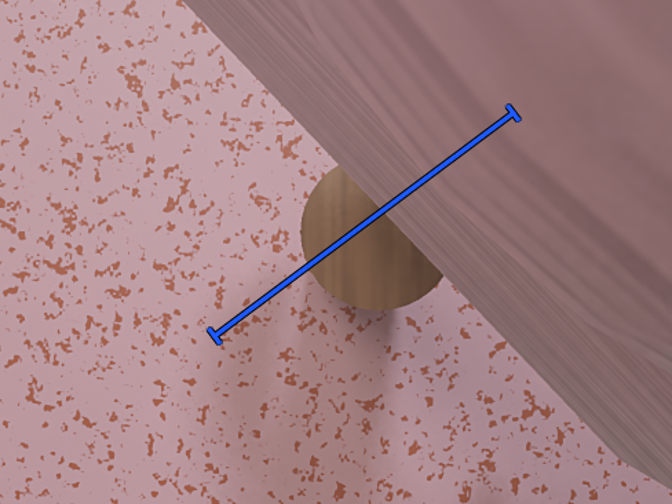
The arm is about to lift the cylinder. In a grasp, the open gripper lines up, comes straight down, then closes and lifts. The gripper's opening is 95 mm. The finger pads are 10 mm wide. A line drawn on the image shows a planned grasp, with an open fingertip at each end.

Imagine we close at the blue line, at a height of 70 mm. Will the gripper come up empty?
No
